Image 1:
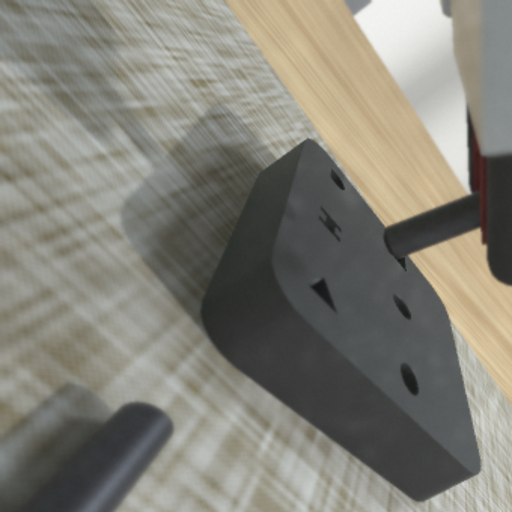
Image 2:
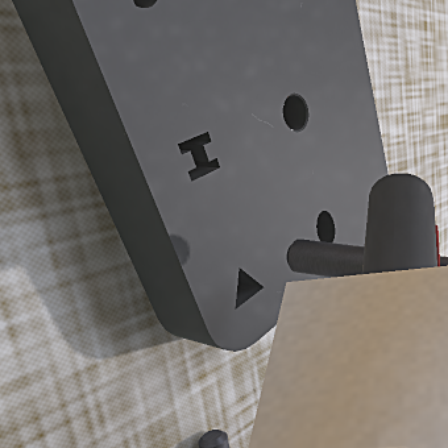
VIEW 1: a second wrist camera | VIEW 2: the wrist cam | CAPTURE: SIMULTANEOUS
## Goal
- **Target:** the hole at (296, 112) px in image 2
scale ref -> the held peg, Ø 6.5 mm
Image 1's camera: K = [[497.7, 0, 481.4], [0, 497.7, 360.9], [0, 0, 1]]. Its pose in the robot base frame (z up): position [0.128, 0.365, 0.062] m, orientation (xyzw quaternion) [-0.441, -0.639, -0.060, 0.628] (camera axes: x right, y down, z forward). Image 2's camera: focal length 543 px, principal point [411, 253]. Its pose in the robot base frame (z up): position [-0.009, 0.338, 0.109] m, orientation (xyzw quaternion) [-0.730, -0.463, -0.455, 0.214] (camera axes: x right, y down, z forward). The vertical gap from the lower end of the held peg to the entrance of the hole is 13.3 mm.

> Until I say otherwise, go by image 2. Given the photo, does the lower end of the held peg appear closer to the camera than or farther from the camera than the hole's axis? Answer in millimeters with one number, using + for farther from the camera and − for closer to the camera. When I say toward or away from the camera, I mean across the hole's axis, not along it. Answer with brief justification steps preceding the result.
Image 2: tip at [292, 254], hole at [296, 112]
Image 1: tip at [388, 244], hole at [402, 306]
Let g be the gap along the axis, d the offset away from image 2's camera, and s the offset downward in image 2
s ≈ 29.2 mm
In image 2 it looks -2.7 mm out along the axis: 0.74 g + 0.66 d - 0.1 s = -2.7
In image 1 it looks -11.6 mm across the axis (down is positive): 1.0 d + 0.1 s = -11.6
Solving: g = 13.2 mm, d = -14.5 mm
So: -14.5
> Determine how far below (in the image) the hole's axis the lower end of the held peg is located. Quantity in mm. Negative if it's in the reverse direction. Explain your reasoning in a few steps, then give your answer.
Tip at [292, 254], hole at [296, 112]
Gap along the axis ≈ 13.3 mm
Pushed straight in, it lands at [244, 247]
Its miss has a component of 137.5 px down in the image
Scale that way ≈ 4.71 px/mm
Offset = 137.5 / 4.71 = 29.2 mm
So: +29.2
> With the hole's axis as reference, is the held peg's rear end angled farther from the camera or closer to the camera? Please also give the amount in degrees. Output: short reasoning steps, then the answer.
If it were straight, the held peg would be seen about 48° from end-on
It's seen about 59° from end-on
Its rear end leans 59 - 48 = 11° farther from the camera, so its tip points closer to the camera
So: 11 deg farther
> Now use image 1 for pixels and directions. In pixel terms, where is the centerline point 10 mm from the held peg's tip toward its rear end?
[435, 226]
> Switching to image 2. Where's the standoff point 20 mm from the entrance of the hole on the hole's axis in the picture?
[370, 110]
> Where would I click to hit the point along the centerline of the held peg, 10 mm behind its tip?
[339, 261]
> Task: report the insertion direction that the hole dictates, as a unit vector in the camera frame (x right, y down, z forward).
[-0.86, -0.11, 0.49]
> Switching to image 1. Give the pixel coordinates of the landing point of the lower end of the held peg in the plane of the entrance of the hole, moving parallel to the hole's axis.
[334, 279]
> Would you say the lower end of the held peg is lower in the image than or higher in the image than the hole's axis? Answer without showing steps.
Higher
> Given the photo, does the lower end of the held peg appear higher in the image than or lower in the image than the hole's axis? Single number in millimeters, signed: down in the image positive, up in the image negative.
-13.1
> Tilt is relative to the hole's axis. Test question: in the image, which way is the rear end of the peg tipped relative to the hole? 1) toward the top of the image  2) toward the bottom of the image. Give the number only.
2
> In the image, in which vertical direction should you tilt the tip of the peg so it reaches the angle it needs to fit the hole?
Down
